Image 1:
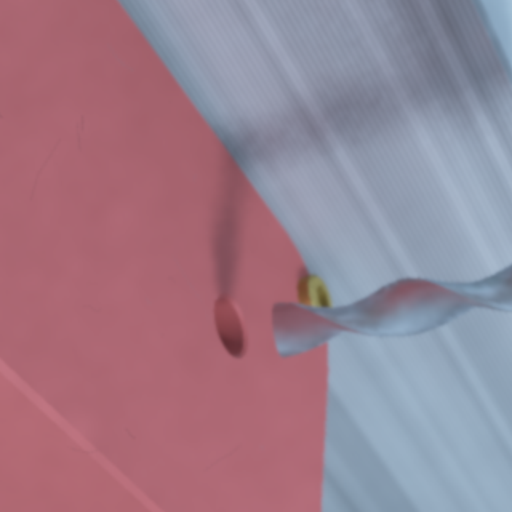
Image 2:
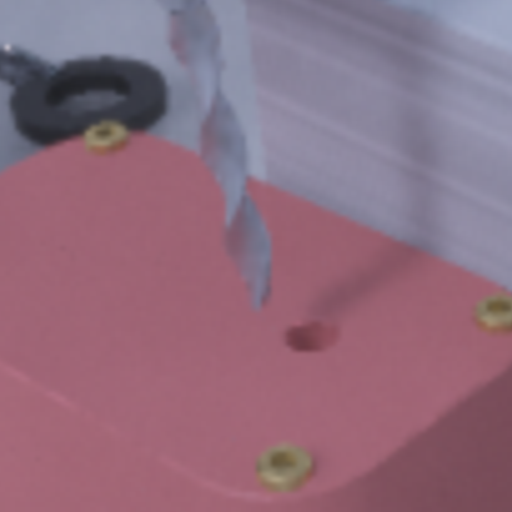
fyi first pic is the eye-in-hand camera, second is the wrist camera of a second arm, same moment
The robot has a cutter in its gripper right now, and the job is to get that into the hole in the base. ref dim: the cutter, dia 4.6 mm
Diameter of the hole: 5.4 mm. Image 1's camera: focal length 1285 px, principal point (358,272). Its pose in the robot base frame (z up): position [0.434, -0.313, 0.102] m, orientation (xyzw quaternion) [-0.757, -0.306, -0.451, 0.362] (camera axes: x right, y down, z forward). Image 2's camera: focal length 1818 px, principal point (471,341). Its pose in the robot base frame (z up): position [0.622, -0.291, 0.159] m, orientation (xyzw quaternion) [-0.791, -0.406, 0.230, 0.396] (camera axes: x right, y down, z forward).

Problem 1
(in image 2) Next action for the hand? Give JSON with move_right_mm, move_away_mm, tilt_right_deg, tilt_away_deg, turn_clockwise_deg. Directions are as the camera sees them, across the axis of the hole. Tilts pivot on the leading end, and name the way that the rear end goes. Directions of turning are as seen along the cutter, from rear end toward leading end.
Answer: {"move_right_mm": 4.7, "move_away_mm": 1.2, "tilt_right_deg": 5, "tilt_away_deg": 5, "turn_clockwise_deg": 0}
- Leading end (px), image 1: (278,330)
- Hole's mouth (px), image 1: (231,325)
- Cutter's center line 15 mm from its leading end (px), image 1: (444,300)
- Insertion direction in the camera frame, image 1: [-0.90, 0.27, 0.33]
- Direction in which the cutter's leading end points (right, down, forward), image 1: [-0.89, 0.18, 0.41]
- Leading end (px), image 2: (259,295)
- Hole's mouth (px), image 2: (312,335)
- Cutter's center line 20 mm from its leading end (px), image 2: (217,129)
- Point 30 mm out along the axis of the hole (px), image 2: (281,70)
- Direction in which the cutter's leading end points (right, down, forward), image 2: [0.12, 0.75, 0.65]
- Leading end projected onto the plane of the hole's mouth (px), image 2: (266,347)
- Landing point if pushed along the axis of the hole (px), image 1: (213,349)
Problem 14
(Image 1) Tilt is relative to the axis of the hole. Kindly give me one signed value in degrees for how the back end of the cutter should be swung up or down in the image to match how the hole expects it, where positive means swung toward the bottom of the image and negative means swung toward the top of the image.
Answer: -5°
